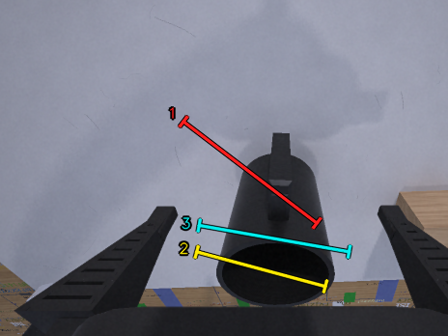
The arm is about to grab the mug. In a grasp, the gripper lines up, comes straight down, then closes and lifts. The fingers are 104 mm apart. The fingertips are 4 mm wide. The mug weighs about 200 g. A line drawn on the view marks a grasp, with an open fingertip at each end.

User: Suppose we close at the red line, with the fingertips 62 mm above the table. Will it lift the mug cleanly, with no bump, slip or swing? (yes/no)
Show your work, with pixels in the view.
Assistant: Open fingertips: (183, 121) and (316, 223)
Way in: a finger hits the mug at (333, 269).
Answer: no
